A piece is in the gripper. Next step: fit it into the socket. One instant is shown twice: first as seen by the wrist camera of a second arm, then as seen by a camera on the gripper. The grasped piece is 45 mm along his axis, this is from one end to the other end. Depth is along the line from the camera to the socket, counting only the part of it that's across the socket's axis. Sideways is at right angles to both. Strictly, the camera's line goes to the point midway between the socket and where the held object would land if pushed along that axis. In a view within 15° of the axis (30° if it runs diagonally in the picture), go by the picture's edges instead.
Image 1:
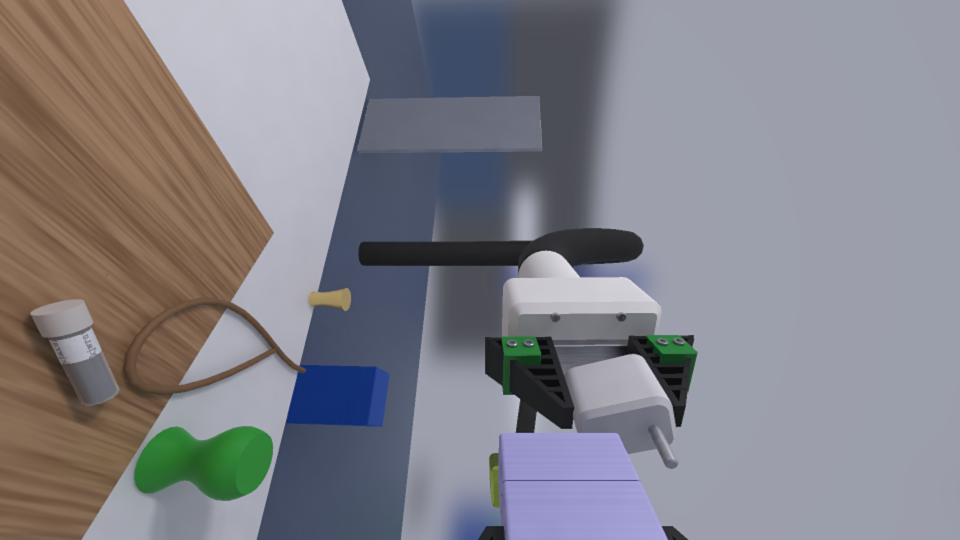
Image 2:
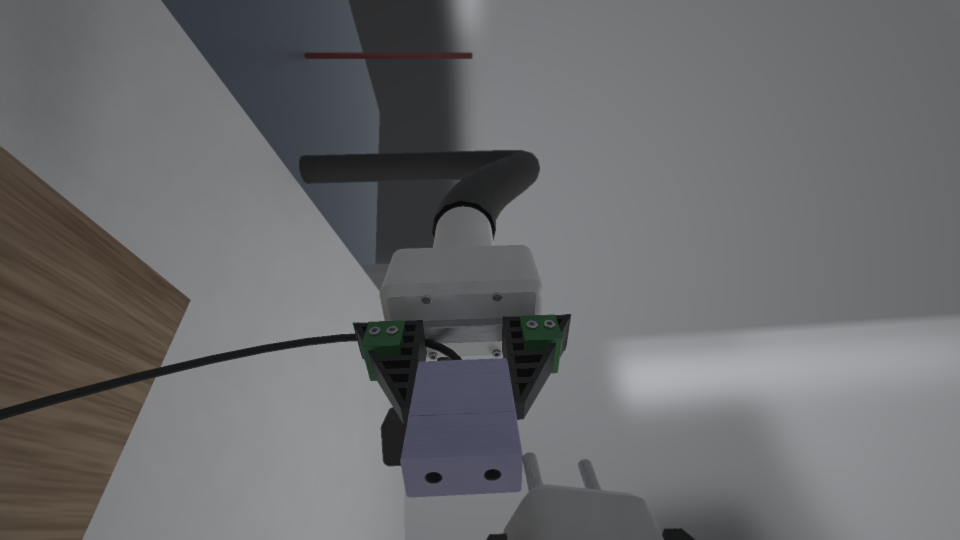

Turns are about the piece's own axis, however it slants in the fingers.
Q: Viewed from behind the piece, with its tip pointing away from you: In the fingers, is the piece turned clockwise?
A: yes
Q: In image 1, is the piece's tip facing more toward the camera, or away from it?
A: toward
